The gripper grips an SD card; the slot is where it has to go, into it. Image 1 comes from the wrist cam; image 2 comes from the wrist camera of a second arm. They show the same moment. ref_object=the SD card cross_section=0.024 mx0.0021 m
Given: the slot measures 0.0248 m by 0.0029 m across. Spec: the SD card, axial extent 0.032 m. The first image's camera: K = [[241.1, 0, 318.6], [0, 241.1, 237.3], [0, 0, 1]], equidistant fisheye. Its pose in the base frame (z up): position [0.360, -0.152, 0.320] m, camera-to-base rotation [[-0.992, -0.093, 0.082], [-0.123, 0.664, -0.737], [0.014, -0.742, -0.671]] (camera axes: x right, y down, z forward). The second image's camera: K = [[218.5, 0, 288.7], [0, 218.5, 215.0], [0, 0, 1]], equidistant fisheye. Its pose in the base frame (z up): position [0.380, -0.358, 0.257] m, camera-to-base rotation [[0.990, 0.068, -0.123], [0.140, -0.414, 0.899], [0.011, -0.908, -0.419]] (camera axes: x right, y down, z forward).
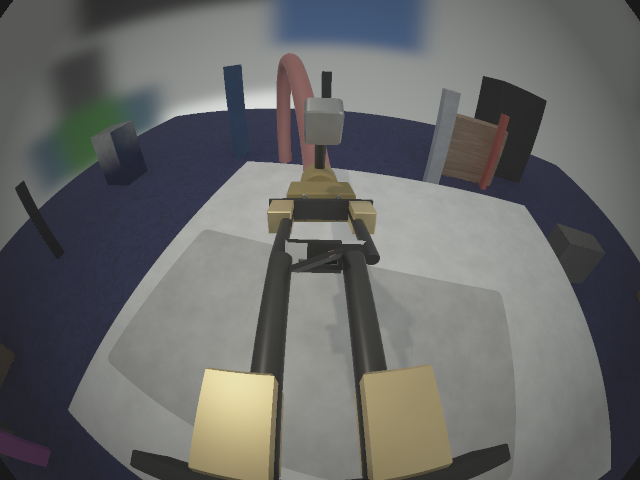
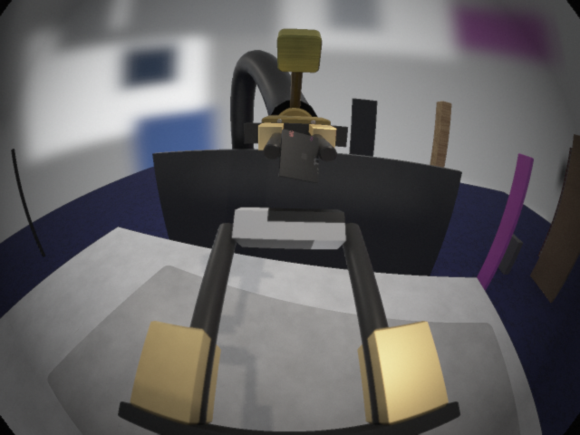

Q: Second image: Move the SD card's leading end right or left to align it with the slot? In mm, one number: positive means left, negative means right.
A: +0.3

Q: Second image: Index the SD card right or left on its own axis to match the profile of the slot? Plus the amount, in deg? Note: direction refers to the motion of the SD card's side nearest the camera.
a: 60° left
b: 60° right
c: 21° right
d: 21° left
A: d

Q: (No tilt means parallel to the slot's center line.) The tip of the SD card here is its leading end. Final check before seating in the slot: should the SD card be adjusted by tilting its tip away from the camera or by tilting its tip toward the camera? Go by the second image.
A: It should be adjusted by tilting its tip 6° toward the camera.

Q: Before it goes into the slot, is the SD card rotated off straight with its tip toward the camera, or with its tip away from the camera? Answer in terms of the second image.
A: It's rotated with its tip away from the camera.

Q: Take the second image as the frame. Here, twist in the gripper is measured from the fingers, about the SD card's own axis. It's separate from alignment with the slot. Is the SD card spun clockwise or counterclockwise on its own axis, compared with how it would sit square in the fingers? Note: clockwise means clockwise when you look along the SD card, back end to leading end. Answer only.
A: counterclockwise

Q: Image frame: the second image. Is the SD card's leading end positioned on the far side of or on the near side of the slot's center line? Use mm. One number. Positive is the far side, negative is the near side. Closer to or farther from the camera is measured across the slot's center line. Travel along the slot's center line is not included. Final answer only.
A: -0.1
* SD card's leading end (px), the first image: (318,263)
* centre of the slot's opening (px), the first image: (318,262)
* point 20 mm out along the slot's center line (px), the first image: (318,263)
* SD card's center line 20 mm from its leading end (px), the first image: (317,260)
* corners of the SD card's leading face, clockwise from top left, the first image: (296,269), (338,254), (340,257), (297,272)
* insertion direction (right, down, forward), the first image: [0.00, 0.06, 1.00]
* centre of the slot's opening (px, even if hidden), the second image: (297,216)
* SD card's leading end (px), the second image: (298,180)
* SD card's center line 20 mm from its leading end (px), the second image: (299,150)
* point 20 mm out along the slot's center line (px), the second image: (298,183)
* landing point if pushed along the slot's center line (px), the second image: (298,216)
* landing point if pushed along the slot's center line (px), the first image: (318,262)

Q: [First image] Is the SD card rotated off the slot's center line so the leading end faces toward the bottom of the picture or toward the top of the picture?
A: down

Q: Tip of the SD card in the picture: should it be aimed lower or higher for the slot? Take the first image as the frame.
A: higher
